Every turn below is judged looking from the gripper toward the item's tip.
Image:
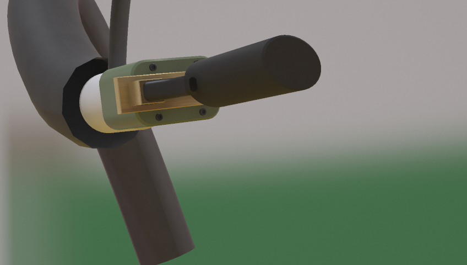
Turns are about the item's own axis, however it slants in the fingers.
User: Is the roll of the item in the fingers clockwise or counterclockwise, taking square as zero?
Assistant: counterclockwise

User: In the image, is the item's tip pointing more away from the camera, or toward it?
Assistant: toward

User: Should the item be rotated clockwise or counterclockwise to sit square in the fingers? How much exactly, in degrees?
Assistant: 17.2 degrees clockwise
